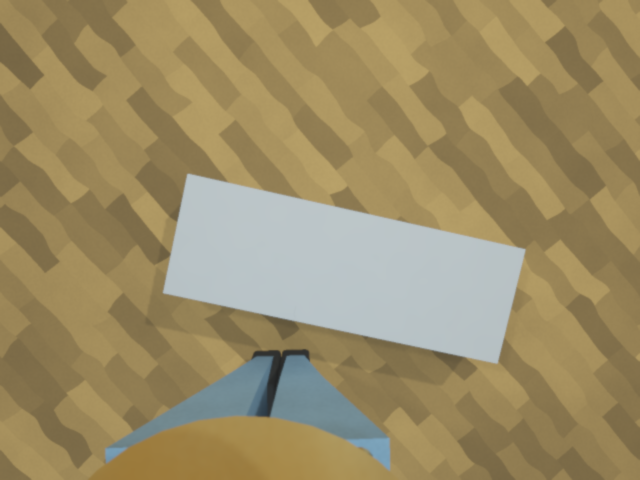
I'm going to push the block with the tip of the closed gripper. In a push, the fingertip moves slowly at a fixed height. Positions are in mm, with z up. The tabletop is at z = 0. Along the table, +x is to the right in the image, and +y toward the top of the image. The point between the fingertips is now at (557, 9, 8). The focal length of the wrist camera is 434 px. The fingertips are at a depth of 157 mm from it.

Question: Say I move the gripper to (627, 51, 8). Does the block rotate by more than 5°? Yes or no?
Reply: Yes

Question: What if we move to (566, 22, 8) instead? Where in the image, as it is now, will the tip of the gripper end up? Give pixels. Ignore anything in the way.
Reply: (305, 334)
